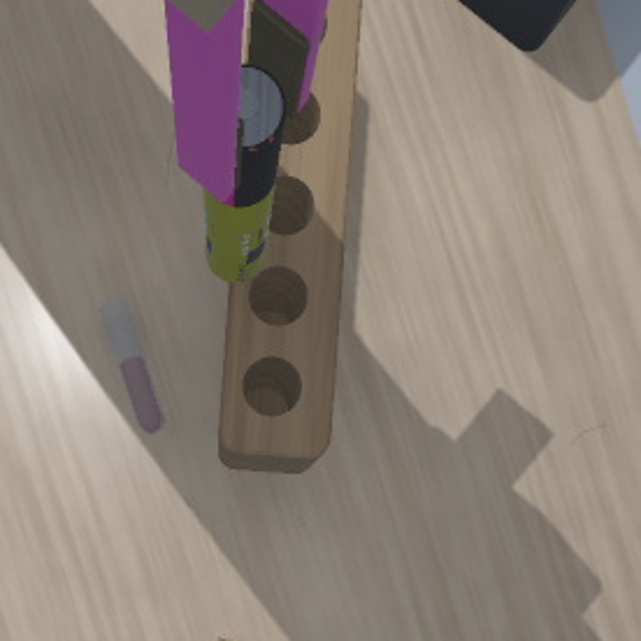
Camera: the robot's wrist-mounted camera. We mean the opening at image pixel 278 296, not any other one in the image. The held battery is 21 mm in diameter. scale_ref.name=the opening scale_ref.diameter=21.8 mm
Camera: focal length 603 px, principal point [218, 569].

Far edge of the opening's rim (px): [282, 266]
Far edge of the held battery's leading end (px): [239, 224]
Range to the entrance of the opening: 24.2 cm
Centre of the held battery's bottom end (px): [234, 253]
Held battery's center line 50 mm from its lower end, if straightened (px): [241, 159]
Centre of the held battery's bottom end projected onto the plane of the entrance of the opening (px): [234, 259]
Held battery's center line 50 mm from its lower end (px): [240, 161]
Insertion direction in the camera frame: [-0.01, -0.01, 1.00]
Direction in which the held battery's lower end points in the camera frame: [0.00, -0.02, 1.00]

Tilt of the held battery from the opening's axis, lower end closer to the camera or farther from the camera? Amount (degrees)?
Farther, 1°

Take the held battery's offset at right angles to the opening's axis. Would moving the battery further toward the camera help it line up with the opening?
Yes

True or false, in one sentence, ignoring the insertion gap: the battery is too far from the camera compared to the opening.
True, it is too far from the camera.
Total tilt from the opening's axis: 1°
